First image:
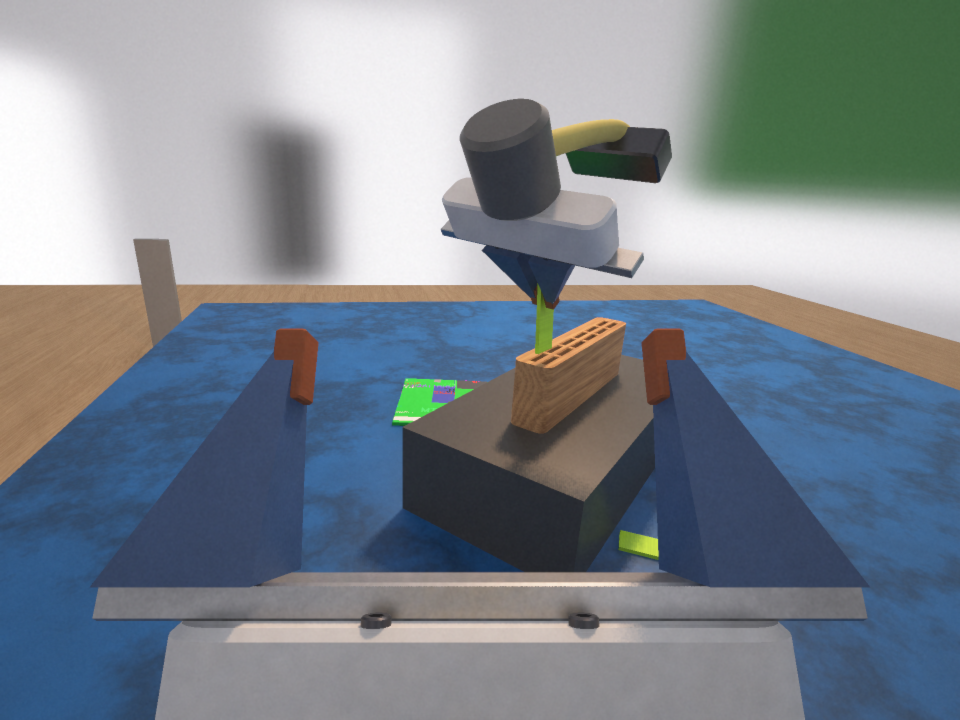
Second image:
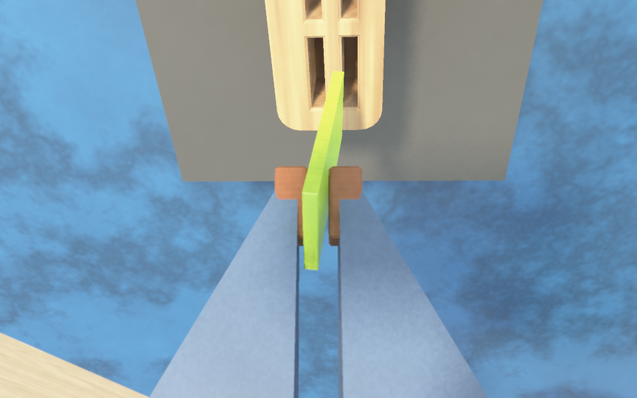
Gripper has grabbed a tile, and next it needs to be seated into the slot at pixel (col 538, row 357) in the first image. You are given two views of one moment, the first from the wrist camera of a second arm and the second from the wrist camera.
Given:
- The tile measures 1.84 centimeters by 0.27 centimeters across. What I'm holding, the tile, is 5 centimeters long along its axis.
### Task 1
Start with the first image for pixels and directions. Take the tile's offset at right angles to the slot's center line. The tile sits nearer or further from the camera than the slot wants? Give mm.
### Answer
Nearer, 6.9 mm.
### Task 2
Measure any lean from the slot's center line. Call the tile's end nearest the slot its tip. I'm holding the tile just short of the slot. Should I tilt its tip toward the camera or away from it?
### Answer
Away from the camera.
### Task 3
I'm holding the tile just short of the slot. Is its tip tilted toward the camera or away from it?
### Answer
Toward the camera.
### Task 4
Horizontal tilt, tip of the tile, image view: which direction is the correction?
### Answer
Left
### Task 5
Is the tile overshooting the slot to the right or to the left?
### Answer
right
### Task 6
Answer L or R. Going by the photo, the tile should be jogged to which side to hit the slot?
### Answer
L
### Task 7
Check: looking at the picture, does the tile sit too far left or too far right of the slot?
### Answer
Too far right
